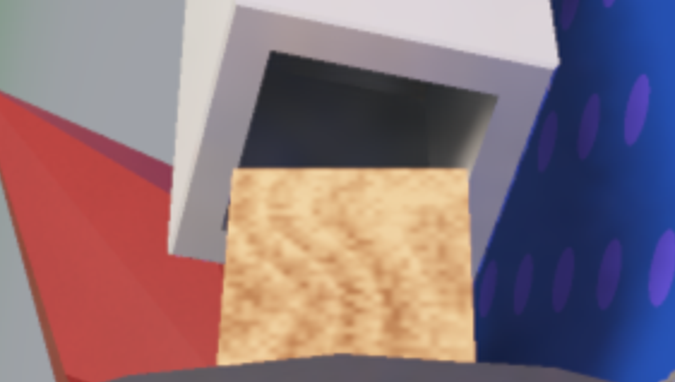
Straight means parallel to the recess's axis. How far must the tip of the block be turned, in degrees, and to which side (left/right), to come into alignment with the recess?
2 degrees, left

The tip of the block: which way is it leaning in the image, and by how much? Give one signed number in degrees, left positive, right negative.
-2°

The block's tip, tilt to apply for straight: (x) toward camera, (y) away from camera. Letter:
y

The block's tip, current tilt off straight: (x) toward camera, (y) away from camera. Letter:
x

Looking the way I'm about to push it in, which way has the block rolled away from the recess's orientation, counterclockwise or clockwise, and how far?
Counterclockwise, 15°.

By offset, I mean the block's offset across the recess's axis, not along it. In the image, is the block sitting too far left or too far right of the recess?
Left

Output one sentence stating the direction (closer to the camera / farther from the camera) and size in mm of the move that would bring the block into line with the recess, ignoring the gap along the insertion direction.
Move it 4.5 mm closer to the camera.

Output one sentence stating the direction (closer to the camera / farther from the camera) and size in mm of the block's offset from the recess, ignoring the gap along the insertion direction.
The block is 4.5 mm farther from the camera.
